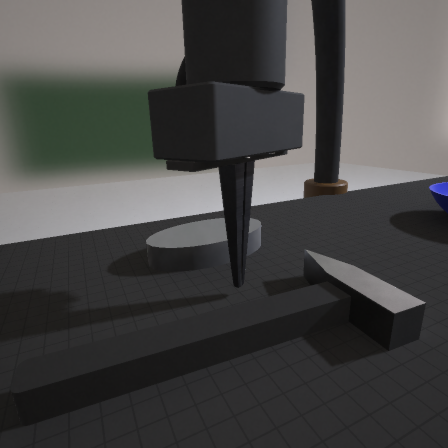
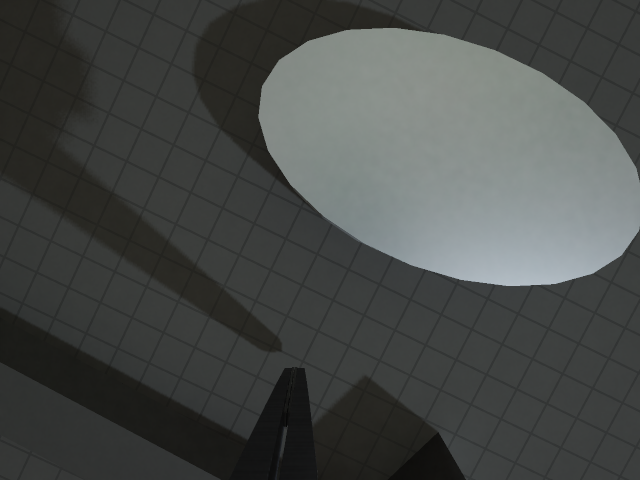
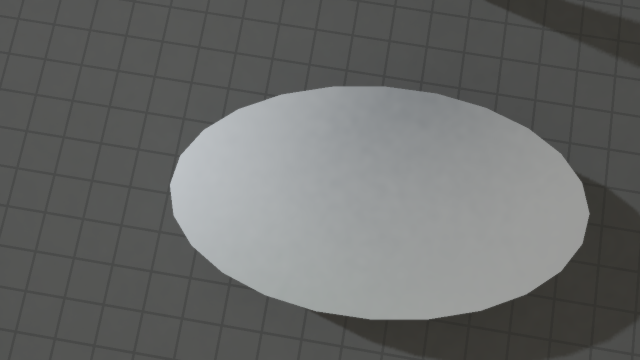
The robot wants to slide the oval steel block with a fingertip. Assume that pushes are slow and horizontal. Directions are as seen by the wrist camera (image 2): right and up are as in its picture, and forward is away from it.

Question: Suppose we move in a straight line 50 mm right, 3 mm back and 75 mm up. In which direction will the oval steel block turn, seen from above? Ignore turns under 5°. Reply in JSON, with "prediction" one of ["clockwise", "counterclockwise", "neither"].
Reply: {"prediction": "neither"}

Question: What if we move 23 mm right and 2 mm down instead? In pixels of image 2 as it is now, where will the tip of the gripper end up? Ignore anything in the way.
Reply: [348, 377]

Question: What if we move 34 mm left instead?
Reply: [214, 372]
